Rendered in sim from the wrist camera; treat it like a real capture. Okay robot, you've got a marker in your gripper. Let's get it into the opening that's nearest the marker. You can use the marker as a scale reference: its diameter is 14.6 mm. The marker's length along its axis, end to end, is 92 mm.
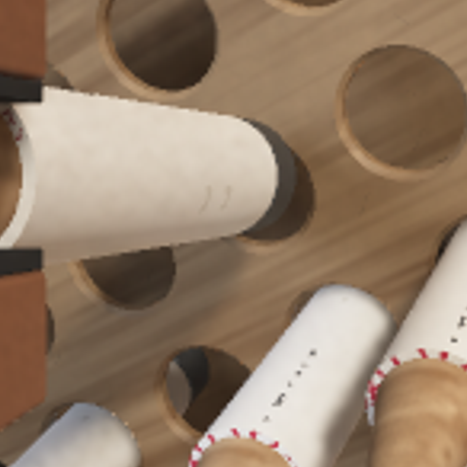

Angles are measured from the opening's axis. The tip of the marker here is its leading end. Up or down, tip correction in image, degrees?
Up 19°
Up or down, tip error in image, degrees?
Down 19°
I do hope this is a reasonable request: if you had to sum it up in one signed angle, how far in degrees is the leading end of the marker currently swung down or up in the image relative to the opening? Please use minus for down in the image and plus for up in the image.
-19°
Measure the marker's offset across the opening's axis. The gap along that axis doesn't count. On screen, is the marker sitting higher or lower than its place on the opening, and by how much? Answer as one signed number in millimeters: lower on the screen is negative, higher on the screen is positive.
+5.7 mm
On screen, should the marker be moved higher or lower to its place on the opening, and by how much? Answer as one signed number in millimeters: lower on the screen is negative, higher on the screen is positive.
-5.7 mm
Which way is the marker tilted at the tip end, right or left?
Left
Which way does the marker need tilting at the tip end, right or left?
Right
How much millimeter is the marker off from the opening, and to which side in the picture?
2.6 mm to the right
